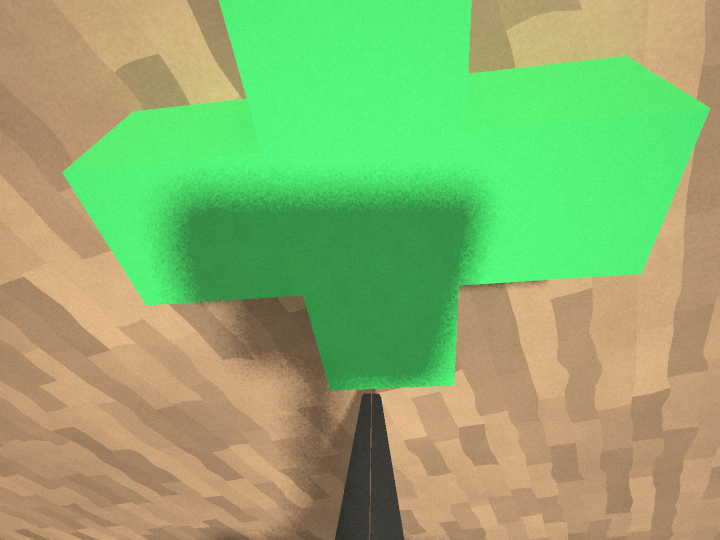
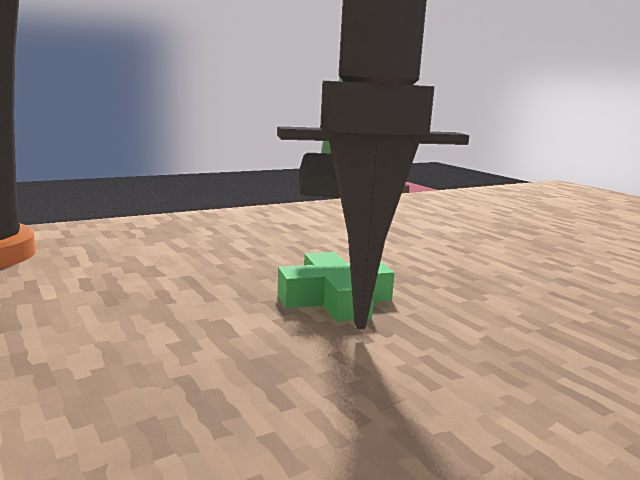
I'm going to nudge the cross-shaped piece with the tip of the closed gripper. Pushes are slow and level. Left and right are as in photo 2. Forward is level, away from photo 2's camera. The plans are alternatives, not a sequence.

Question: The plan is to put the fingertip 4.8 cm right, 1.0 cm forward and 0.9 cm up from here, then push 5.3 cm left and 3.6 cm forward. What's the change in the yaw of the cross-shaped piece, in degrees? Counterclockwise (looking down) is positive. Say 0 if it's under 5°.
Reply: -17

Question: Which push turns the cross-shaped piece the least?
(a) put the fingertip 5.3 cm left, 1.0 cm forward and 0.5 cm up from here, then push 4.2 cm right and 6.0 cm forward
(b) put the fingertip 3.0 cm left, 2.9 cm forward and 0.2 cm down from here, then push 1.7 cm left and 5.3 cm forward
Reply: (a)

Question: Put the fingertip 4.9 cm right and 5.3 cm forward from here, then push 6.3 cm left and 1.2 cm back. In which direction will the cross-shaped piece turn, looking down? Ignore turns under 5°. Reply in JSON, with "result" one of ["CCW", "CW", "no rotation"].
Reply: {"result": "CW"}

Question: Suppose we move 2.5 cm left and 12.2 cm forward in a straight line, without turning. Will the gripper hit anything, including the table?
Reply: Yes.

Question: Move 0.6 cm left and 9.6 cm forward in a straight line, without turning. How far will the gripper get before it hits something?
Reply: About 2.4 cm

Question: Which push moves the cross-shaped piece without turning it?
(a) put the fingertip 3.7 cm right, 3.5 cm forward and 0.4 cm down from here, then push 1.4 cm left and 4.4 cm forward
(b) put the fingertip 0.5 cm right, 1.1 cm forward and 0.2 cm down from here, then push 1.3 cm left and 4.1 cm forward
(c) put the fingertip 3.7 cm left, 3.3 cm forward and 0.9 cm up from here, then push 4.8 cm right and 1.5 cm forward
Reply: (b)

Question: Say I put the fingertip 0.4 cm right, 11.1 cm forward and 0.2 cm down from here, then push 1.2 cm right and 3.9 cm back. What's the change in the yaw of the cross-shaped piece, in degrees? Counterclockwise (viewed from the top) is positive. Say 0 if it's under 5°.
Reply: -25

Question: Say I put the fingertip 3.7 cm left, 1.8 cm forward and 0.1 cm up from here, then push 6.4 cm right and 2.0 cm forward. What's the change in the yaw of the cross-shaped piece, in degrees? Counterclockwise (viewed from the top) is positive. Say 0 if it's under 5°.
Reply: 43

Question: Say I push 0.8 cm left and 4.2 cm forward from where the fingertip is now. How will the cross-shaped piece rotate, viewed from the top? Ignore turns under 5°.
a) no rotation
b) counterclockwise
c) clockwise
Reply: a

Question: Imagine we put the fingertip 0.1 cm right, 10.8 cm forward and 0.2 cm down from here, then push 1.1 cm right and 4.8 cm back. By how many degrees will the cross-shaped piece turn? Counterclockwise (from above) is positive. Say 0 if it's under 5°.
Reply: -38

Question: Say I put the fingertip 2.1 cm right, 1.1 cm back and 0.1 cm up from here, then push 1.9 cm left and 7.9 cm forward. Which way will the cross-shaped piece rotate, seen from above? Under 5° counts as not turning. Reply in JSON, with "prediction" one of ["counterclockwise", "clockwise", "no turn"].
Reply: {"prediction": "counterclockwise"}

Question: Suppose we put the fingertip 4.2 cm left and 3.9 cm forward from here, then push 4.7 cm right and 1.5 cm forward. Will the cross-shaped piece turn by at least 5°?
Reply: Yes

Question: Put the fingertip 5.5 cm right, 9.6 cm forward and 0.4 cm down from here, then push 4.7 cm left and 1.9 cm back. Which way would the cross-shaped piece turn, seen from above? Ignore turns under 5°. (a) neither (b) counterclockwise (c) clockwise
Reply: a

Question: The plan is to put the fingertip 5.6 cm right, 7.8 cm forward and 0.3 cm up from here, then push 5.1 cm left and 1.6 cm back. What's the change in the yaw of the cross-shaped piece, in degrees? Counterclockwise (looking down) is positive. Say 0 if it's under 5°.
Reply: -11
